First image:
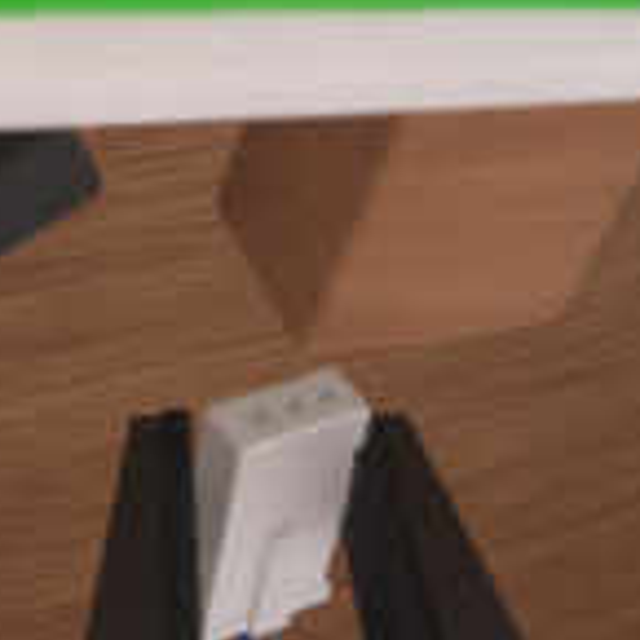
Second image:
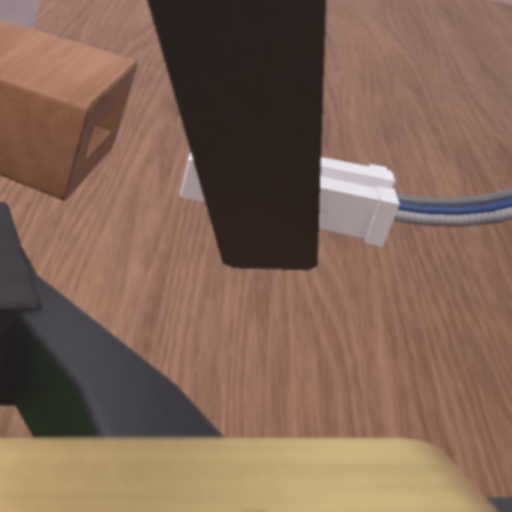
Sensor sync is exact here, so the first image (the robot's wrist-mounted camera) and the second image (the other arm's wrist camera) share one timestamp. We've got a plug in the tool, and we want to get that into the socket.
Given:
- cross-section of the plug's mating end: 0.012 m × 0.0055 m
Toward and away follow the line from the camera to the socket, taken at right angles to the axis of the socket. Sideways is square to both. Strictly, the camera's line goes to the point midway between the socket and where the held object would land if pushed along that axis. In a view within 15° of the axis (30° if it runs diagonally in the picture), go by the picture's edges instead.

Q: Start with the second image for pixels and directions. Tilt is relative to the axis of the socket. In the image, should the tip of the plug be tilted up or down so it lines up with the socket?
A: up
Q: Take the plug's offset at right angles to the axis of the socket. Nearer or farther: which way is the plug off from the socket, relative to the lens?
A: Nearer
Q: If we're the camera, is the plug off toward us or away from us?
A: toward us
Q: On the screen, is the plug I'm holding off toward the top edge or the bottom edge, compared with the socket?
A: bottom
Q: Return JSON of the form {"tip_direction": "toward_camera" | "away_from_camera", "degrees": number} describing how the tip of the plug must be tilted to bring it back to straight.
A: {"tip_direction": "away_from_camera", "degrees": 4}
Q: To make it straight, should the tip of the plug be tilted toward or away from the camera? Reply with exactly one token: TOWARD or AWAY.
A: AWAY
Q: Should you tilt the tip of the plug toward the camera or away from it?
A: away
